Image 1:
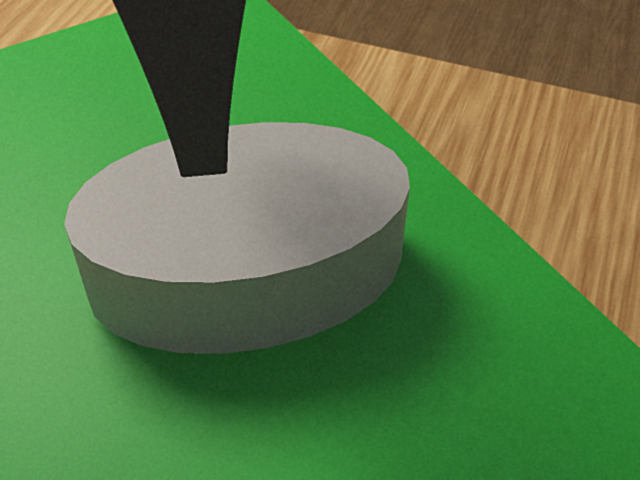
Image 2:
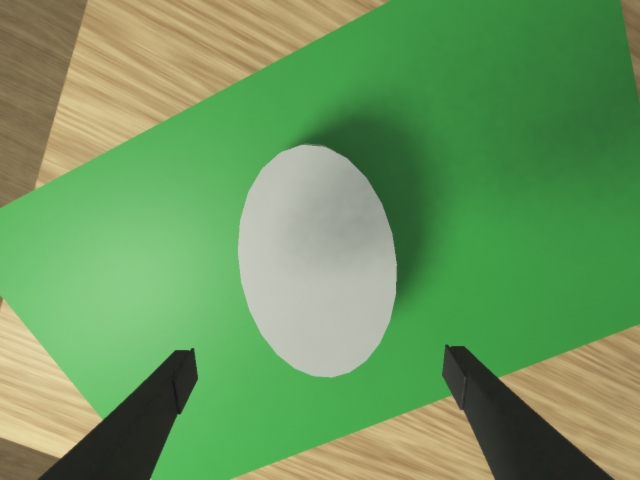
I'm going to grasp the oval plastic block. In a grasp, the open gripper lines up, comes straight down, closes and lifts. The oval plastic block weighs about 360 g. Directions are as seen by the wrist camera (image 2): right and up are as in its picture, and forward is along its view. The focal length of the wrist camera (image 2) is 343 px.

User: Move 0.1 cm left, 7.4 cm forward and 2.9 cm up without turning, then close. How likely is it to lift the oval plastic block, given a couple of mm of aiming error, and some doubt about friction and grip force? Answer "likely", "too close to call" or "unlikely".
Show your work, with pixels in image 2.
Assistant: Open fingertips: (238, 270) and (396, 268)
Their height above the table: 2.7 cm
Way in: clear.
The fingers overlap it by 1.7 cm from their tips.
Width at the pads: 8.4 cm
Once gripped, the pads press on it head-on.
Weight: about 360 g
Center of mass: (318, 259), 0.4 cm horizontally from the middle of where it's gripped
The pads can hold that.
Answer: likely
